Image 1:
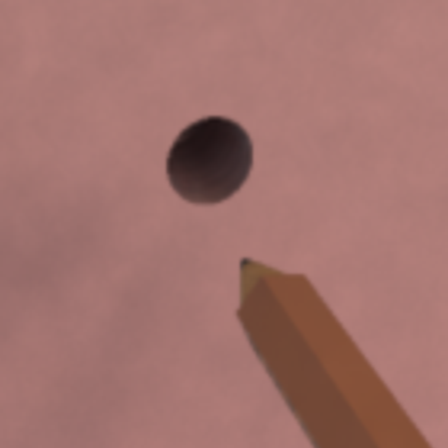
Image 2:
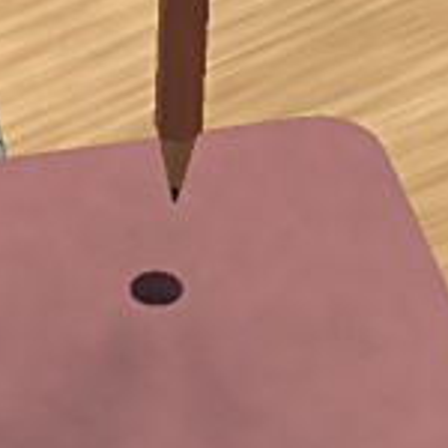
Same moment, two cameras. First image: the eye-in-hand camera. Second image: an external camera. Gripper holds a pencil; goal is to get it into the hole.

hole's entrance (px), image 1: (209, 161)
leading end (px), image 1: (244, 261)
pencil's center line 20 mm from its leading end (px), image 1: (292, 332)
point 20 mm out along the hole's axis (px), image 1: (251, 218)
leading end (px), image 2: (174, 200)
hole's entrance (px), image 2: (156, 288)
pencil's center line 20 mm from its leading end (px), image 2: (179, 99)
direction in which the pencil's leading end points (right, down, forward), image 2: [0.02, 0.60, 0.80]
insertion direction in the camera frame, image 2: [0.02, 0.60, 0.80]
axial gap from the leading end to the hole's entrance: 21.3 mm
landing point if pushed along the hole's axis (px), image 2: (169, 301)
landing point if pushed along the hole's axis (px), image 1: (201, 198)
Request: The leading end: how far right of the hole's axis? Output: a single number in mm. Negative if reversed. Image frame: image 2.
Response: 2.4
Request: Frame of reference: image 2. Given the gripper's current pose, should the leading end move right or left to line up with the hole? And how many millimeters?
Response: left, 2.4 mm
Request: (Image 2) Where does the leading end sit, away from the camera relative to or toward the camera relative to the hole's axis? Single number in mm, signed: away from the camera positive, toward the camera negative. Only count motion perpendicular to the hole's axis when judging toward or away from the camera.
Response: -3.1
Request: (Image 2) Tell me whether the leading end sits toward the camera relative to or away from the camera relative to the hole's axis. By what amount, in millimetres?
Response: toward, 3.1 mm
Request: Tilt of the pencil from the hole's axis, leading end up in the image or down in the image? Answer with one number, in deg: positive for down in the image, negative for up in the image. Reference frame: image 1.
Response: 0
